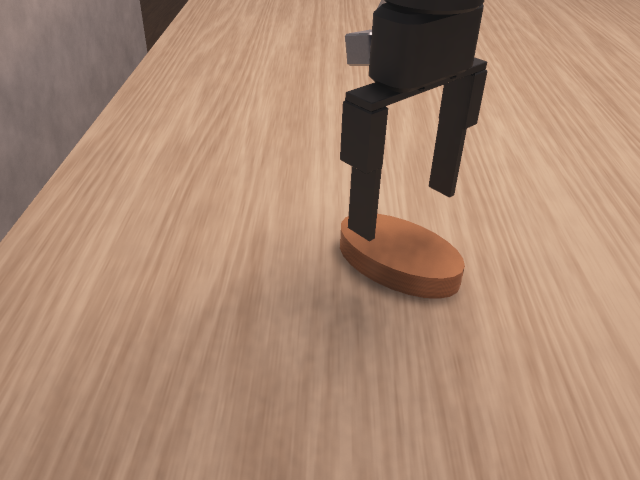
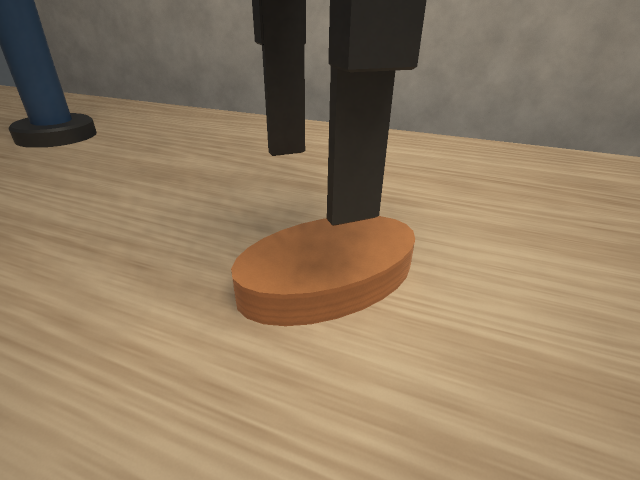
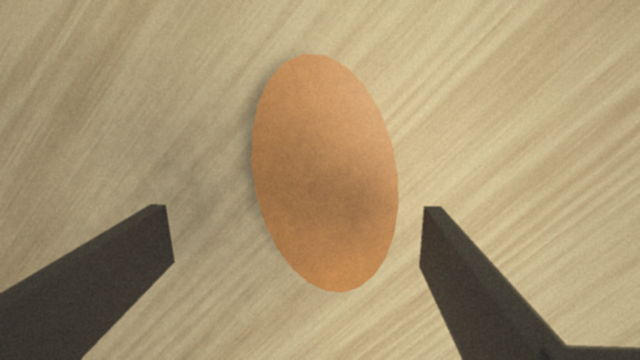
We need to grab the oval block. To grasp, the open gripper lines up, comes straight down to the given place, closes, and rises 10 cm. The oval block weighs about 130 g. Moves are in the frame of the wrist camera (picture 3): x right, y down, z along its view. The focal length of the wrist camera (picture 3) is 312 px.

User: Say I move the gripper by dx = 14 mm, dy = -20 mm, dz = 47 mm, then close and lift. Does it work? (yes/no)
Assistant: yes

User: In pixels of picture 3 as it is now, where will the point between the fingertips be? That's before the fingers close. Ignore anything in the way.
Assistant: [329, 179]

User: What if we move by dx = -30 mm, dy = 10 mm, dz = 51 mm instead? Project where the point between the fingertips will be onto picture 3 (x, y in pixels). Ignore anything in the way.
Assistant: [245, 236]

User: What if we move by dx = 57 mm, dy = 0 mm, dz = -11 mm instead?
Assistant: [461, 239]

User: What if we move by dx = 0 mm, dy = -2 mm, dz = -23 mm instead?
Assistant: [286, 241]

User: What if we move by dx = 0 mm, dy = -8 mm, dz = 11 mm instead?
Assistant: [295, 208]

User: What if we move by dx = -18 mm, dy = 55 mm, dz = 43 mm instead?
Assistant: [265, 327]

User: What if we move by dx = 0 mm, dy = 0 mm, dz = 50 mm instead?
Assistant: [301, 217]

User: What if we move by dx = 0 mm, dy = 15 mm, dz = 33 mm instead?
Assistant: [299, 254]
